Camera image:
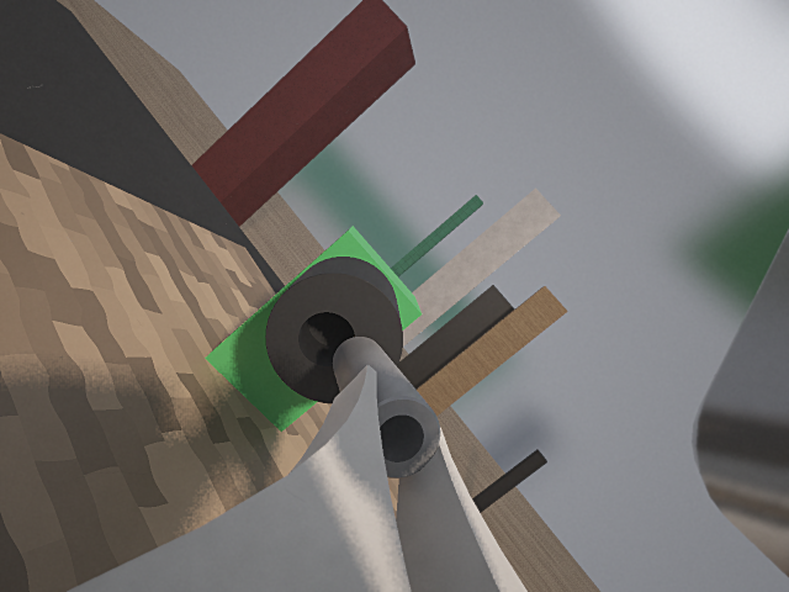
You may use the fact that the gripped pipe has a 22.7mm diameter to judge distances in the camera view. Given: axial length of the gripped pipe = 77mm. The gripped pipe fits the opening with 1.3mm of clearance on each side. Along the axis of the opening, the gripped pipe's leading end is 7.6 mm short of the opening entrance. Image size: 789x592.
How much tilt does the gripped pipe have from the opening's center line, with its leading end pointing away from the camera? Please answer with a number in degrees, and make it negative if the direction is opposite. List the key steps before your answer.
Leading end at (358, 362)
50 mm back along its center line: (380, 402)
If it were straight, that would be at (352, 418)
The difference has a component of 20.1 px towards the camera
At about 2.88 px/mm, that's 20.1 / 2.88 = 7.0 mm
Its tail end leans asin(7.0 / 50) = 8° that way, so its leading end points away from the camera
Answer: +8
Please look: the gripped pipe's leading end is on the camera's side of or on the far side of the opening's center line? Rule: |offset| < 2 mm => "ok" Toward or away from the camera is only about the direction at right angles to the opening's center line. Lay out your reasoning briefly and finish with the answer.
Leading end at (358, 362), opening at (326, 339)
Gap along the axis ≈ 7.6 mm
Pushed straight in, it lands at (359, 356)
Its miss has a component of 9.3 px away from the camera
Scale that way ≈ 2.13 px/mm
Offset = 9.3 / 2.13 = 4.4 mm
Answer: Far side
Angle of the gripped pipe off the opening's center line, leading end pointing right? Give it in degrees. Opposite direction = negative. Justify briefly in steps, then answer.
Leading end at (358, 362)
50 mm back along its center line: (380, 402)
If it were straight, that would be at (352, 418)
The difference has a component of 23.7 px right
At about 3.1 px/mm, that's 23.7 / 3.1 = 7.6 mm
Its tail end leans asin(7.6 / 50) = 9° that way, so its leading end points left
Answer: -9
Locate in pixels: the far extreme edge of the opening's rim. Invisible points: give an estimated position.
(321, 365)
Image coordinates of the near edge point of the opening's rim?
(332, 312)
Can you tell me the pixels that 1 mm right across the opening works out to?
2.3
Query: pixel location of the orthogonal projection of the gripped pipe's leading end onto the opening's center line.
(324, 345)
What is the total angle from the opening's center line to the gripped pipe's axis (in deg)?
12
